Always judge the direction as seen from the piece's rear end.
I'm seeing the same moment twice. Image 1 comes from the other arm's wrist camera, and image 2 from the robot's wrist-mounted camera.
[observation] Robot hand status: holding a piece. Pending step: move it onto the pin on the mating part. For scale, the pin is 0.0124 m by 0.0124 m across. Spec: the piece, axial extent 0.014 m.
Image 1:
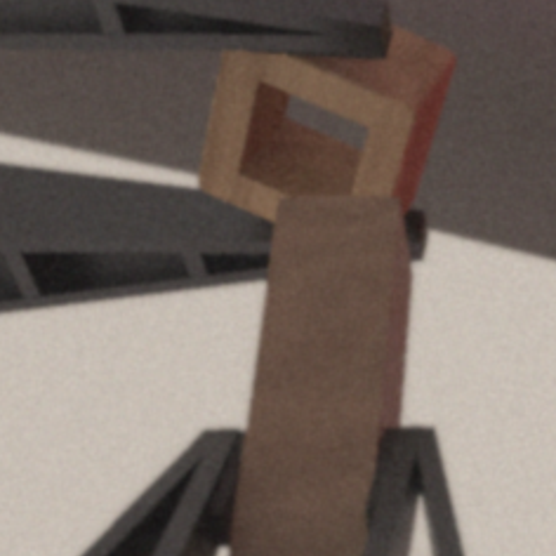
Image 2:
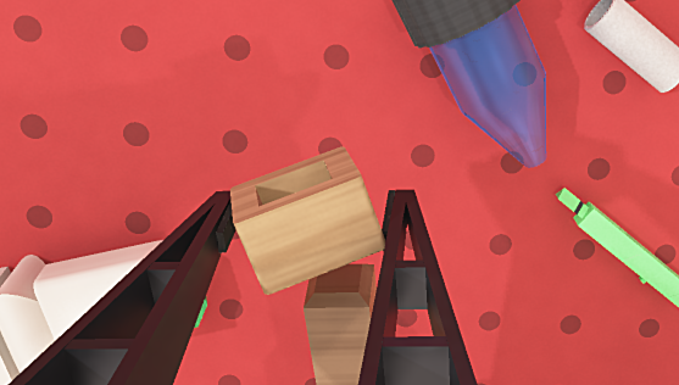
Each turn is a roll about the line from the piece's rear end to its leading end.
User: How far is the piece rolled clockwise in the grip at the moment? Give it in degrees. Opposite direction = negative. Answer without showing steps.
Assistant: -16
